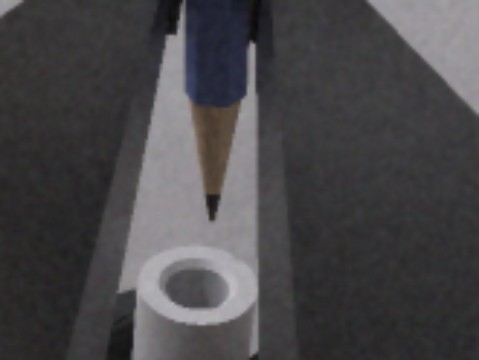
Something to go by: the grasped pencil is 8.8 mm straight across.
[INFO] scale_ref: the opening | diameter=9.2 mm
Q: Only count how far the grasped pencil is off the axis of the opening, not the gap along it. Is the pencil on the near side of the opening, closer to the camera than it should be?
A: No
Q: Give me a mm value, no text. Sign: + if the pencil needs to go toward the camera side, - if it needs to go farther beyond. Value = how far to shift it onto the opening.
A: 6.6
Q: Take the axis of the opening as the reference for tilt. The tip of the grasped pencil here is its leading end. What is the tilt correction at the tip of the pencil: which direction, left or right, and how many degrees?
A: Left, 3.8°
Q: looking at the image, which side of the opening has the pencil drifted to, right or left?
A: right
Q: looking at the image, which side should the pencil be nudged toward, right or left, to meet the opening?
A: left
